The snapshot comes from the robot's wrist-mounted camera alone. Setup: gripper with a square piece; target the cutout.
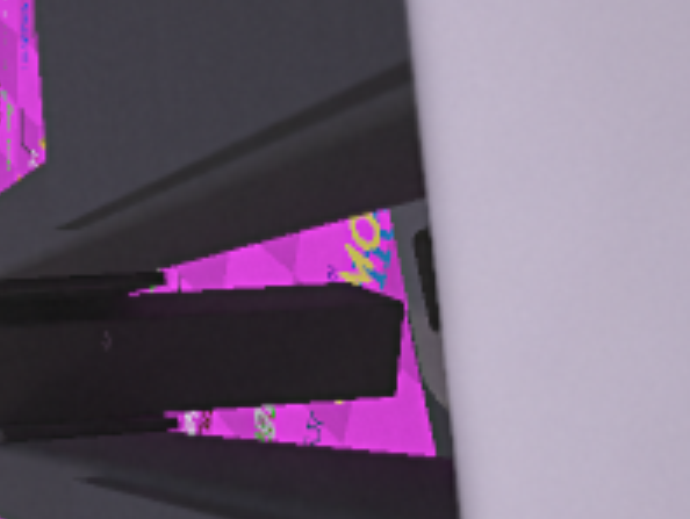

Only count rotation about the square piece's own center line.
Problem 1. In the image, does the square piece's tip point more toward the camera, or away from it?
Away
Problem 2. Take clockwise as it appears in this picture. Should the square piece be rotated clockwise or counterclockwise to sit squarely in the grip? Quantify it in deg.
Counterclockwise, 18°
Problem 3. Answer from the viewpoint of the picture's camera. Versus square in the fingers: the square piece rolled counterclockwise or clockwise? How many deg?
Clockwise, 18°
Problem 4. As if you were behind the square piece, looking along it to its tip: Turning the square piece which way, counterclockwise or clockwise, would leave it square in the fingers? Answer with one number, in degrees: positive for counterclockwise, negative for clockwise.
18
